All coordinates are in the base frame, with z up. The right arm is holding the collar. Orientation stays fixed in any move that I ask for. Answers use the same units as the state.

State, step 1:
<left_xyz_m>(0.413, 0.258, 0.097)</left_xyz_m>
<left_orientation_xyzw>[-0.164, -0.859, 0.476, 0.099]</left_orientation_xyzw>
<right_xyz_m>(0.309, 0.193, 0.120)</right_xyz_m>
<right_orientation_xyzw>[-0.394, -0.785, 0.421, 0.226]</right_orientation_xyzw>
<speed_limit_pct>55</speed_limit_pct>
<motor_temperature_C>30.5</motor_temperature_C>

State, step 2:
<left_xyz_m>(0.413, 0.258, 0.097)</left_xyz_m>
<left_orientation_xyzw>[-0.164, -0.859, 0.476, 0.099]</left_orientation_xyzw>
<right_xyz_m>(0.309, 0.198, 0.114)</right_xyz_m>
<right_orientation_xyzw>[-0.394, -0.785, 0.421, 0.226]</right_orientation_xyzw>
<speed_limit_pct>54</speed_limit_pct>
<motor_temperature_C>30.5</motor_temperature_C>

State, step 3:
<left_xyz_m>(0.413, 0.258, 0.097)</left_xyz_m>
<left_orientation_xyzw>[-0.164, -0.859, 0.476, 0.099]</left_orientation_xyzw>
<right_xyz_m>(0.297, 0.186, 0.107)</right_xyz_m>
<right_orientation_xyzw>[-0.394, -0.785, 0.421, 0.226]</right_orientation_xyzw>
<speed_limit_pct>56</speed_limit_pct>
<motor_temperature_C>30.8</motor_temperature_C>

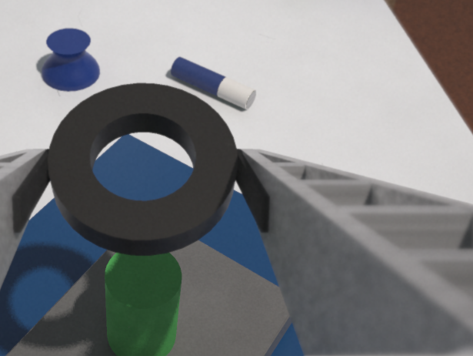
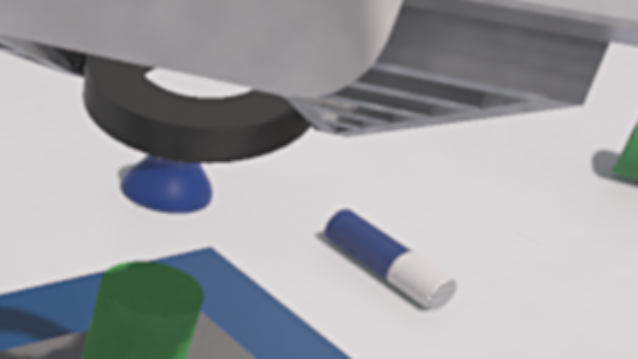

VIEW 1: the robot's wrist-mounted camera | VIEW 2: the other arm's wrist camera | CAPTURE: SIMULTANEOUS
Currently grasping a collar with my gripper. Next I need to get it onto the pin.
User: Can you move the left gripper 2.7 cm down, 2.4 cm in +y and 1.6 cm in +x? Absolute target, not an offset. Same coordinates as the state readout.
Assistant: (0.429, 0.282, 0.070)
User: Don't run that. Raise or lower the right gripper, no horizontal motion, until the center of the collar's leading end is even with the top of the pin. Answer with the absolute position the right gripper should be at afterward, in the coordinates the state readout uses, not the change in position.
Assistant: (0.297, 0.186, 0.067)
